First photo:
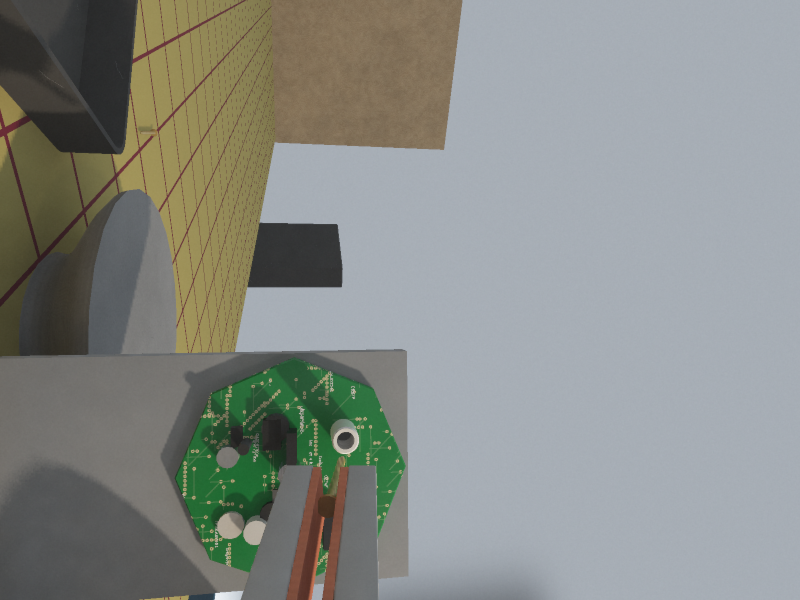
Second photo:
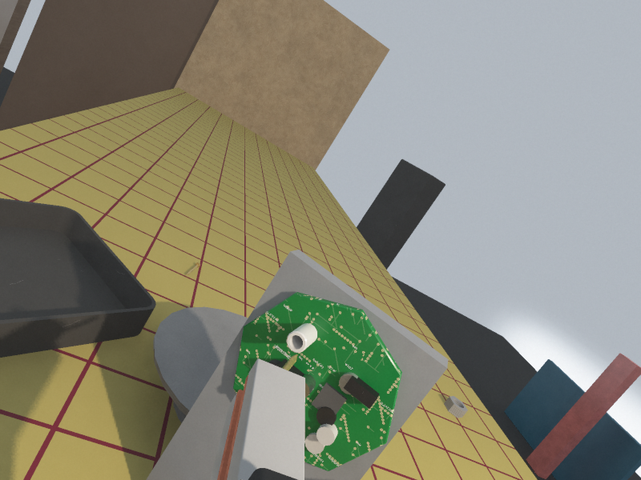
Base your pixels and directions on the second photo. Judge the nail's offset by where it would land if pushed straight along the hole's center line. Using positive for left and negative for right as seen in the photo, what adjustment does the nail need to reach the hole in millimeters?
+2.0 mm
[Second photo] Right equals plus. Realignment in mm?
-2.0 mm
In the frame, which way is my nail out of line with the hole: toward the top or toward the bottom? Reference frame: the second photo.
bottom
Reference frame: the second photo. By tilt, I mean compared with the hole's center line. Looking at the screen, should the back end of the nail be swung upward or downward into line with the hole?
upward
